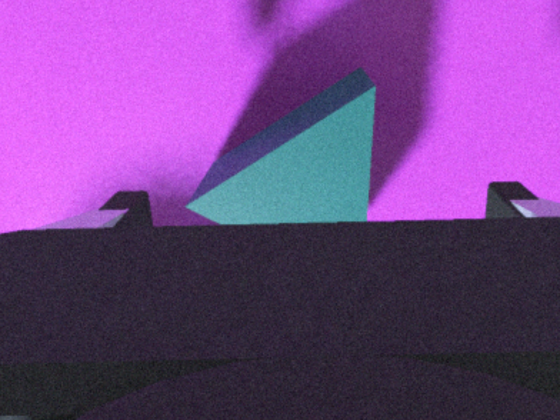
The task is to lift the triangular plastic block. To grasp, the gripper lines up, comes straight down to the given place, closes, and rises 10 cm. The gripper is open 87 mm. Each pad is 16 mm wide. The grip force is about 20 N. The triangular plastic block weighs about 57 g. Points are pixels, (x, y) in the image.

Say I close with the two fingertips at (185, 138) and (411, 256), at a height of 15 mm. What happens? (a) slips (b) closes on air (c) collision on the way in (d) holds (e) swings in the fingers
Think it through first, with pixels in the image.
Way in: clear.
The fingers overlap it by 25 mm from their tips.
Width at the pads: 57 mm
Once gripped, the pads press on it about 5° from head-on.
Weight: about 57 g
Center of mass: (307, 175), 11 mm horizontally from the middle of where it's gripped
The pads can hold that.
Answer: d
